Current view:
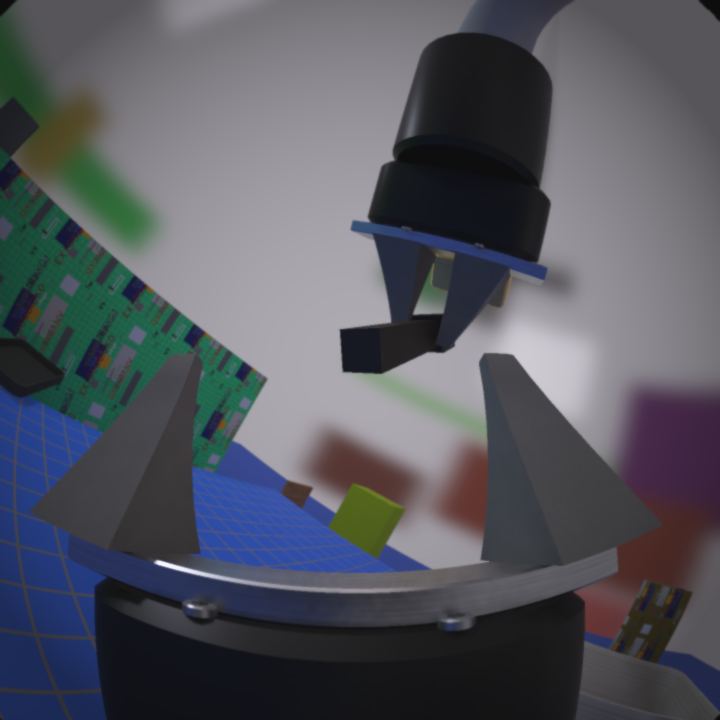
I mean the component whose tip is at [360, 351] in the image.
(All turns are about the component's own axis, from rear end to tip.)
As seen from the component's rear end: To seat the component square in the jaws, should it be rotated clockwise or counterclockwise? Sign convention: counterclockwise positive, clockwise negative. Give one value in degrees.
19

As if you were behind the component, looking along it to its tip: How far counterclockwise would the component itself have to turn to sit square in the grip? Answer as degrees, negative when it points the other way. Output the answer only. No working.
19

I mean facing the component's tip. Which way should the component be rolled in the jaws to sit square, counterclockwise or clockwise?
clockwise

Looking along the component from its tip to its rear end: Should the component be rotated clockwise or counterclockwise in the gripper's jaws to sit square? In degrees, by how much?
clockwise, 19°
